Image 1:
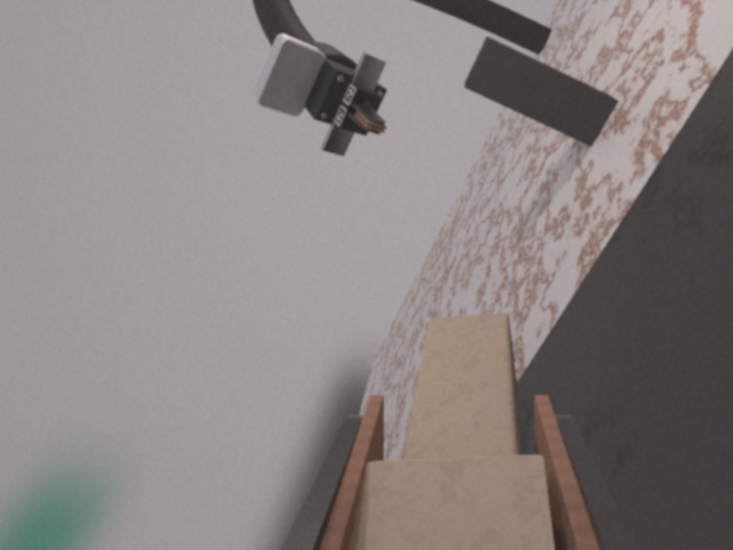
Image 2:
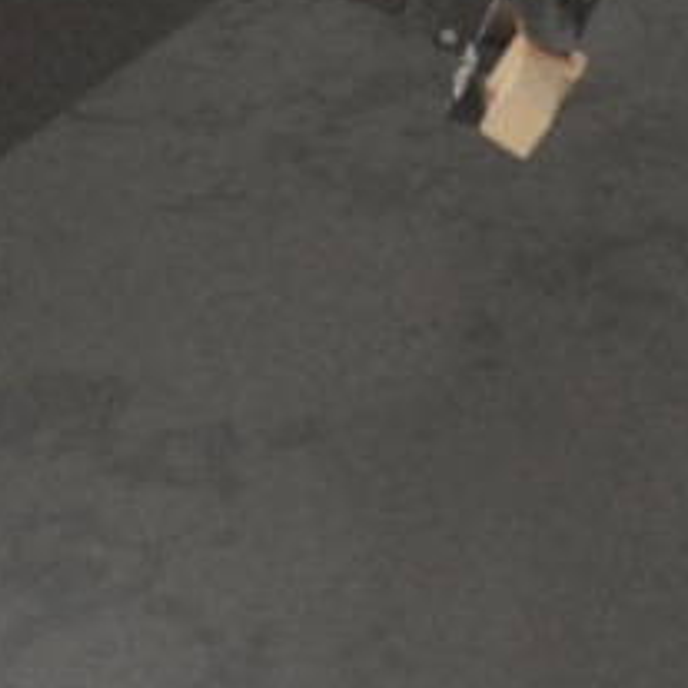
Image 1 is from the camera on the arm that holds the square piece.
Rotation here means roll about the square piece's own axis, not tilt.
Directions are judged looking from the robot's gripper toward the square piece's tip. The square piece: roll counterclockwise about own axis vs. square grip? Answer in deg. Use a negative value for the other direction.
7
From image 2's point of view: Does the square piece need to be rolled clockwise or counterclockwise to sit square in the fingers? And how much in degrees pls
7° counterclockwise
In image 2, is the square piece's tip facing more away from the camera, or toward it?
Toward
